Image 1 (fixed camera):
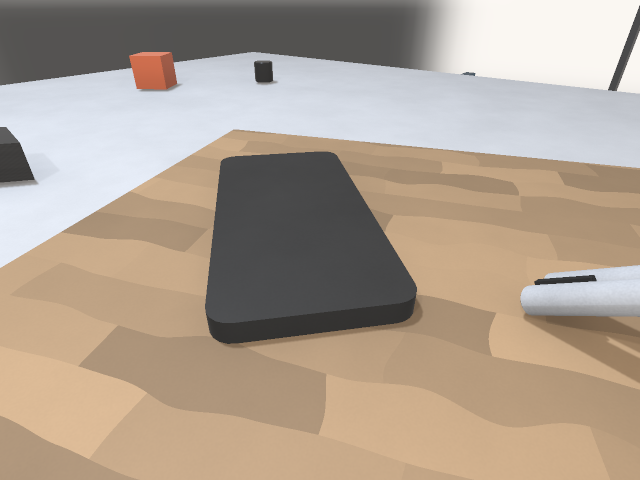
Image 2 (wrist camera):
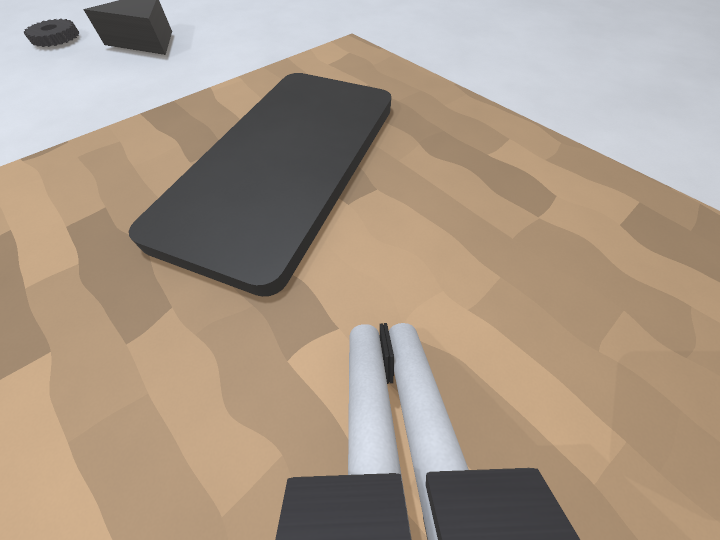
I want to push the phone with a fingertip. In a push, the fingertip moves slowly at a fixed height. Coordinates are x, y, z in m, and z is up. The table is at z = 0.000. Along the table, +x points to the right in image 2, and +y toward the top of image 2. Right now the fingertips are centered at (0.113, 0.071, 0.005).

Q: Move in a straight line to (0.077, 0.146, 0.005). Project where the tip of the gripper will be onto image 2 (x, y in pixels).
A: (303, 192)

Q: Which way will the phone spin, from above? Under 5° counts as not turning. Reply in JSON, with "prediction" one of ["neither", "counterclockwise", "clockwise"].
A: {"prediction": "clockwise"}
